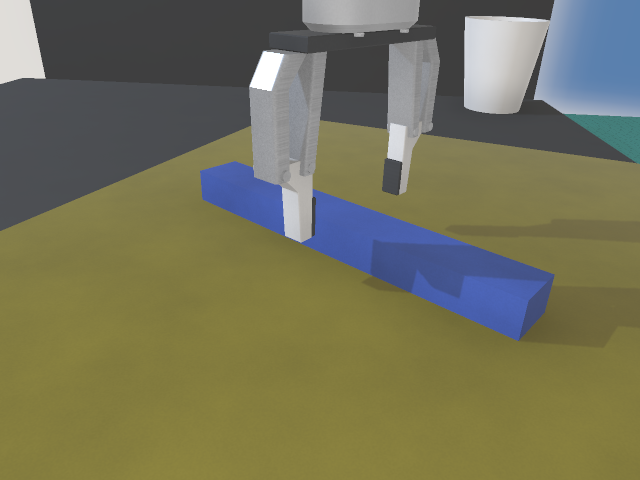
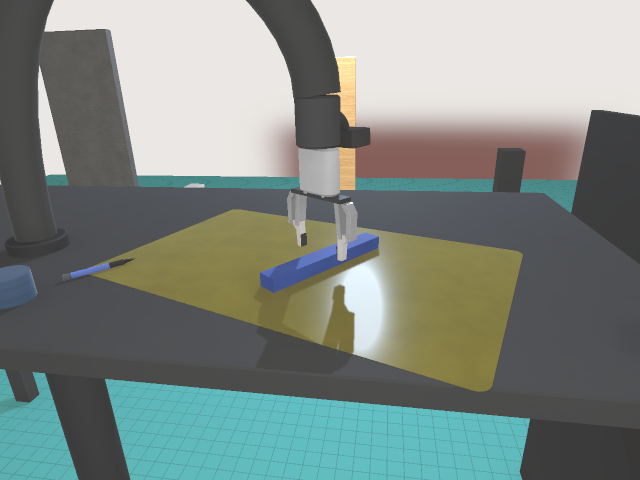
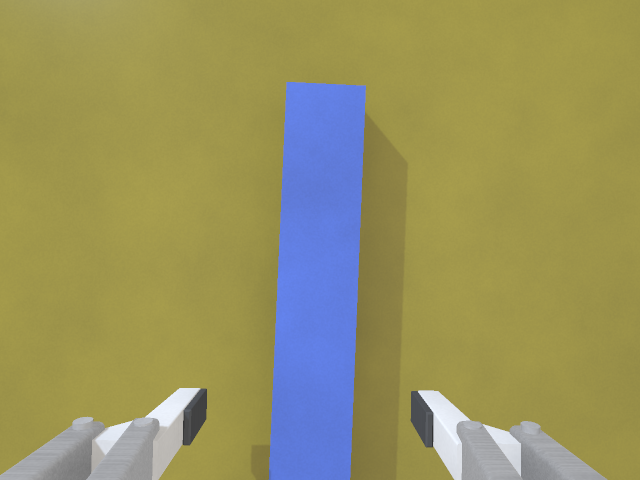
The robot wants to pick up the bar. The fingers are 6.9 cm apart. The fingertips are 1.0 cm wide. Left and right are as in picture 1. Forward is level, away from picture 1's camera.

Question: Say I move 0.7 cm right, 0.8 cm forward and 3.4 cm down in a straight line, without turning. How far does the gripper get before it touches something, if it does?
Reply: About 2.4 cm
